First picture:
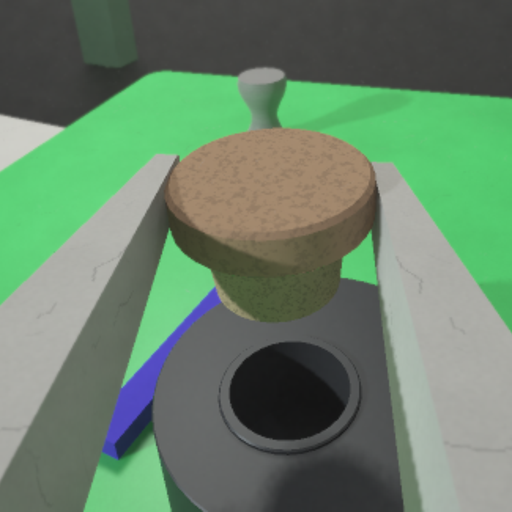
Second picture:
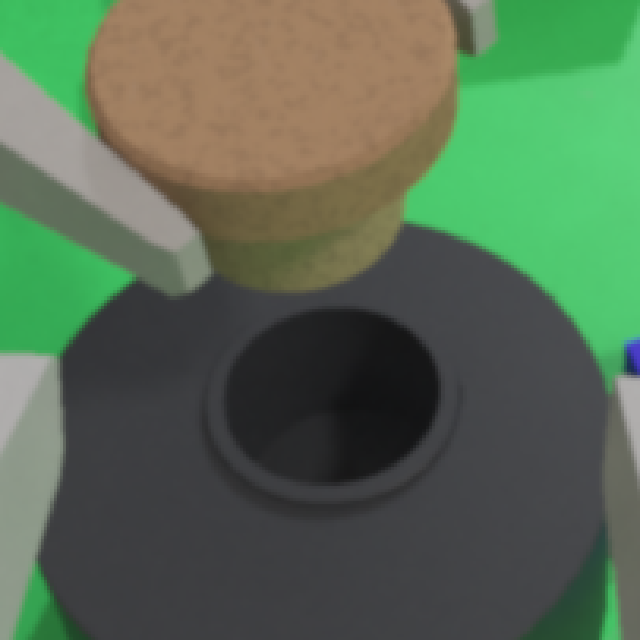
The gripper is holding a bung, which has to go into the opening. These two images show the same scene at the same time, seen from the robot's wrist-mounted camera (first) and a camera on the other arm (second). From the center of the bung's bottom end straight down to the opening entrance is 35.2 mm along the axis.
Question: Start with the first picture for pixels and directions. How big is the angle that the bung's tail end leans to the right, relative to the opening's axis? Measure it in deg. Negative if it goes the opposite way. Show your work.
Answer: Lower end at (278, 277)
20 mm back along its center line: (271, 197)
If it were straight, that would be at (272, 197)
The difference has a component of 0.1 px to the left
At about 5.11 px/mm, that's 0.1 / 5.11 = 0.0 mm
Its tail end leans asin(0.0 / 20) = 0° that way
Answer: 0
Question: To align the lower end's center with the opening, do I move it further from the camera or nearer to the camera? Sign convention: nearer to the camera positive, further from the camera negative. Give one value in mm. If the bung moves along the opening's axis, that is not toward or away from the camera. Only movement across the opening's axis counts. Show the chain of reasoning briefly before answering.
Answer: The first picture: lower end at (278, 277), opening at (289, 386)
The second picture: lower end at (295, 206), opening at (331, 392)
Let g be the gap along the axis, d the offset away from the first picture's camera, and s the offset to the right in the first picture
s ≈ -0.8 mm
In the first picture it looks 21.5 mm out along the axis: 0.66 g + 0.75 d = 21.5
In the second picture it looks 22.4 mm out along the axis: 0.59 g - 0.61 d - 0.53 s = 22.4
Solving: g = 35.0 mm, d = -2.2 mm
Answer: -2.2
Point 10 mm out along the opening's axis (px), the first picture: (287, 356)
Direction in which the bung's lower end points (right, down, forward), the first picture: [0.05, 0.89, 0.46]
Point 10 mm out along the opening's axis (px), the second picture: (324, 347)
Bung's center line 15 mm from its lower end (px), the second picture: (280, 117)
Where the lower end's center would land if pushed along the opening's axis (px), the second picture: (323, 380)
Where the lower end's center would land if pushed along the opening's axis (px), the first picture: (287, 394)
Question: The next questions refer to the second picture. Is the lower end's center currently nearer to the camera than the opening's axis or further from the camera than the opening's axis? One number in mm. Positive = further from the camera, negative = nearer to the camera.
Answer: +2.2
